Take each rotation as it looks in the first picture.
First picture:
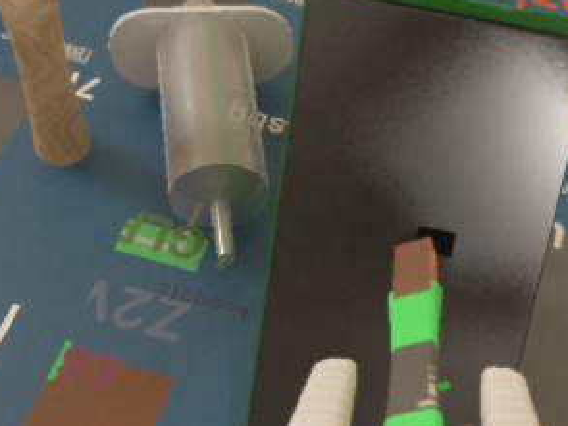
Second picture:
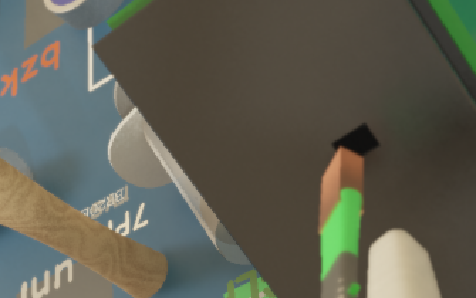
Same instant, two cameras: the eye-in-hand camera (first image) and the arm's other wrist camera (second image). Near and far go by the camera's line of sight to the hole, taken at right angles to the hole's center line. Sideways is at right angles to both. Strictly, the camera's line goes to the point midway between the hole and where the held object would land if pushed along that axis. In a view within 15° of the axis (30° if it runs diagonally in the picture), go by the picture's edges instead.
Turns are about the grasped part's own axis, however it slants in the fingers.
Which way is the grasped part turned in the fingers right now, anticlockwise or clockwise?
Anticlockwise
